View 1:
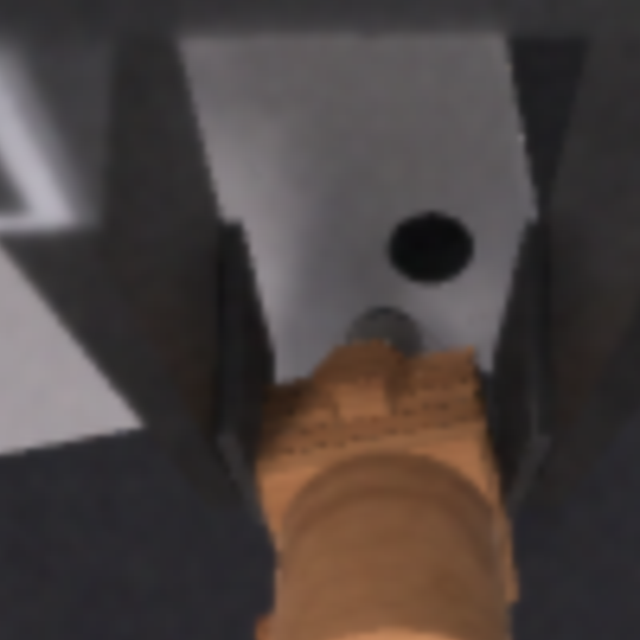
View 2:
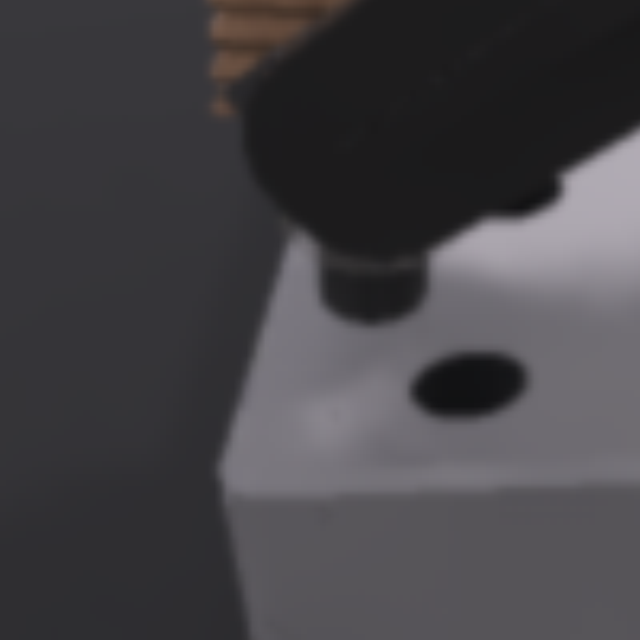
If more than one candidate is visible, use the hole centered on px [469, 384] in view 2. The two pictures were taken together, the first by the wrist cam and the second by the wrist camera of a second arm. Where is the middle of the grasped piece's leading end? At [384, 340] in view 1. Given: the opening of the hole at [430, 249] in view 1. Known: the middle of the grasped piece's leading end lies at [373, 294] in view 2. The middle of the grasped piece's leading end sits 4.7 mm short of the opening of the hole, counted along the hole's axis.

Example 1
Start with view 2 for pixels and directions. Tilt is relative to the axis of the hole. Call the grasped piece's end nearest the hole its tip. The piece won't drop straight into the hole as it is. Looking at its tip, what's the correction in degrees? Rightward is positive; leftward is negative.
+7°
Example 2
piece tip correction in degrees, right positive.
7
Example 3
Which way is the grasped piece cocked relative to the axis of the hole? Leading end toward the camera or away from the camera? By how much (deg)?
4 deg away
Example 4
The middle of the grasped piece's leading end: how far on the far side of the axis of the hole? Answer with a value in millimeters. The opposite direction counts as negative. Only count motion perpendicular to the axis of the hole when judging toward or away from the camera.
9
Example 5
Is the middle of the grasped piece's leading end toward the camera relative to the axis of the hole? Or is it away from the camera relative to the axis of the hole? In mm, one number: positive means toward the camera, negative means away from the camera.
-9
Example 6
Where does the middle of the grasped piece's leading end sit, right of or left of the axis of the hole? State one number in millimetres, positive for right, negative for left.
-7
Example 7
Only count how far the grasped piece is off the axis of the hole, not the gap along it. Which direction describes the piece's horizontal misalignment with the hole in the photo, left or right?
Left
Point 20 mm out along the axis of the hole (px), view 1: [435, 350]
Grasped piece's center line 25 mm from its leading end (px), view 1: [386, 455]
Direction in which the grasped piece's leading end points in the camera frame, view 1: [-0.01, -0.65, 0.76]
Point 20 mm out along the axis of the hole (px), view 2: [439, 181]
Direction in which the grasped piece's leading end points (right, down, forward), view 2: [-0.04, 0.85, 0.53]
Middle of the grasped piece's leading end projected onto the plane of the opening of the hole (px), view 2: [380, 340]
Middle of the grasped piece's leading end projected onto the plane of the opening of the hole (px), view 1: [384, 317]
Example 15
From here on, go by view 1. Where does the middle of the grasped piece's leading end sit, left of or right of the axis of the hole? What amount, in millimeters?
6 mm left
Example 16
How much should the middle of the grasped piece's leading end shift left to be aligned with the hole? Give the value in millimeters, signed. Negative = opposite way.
-6
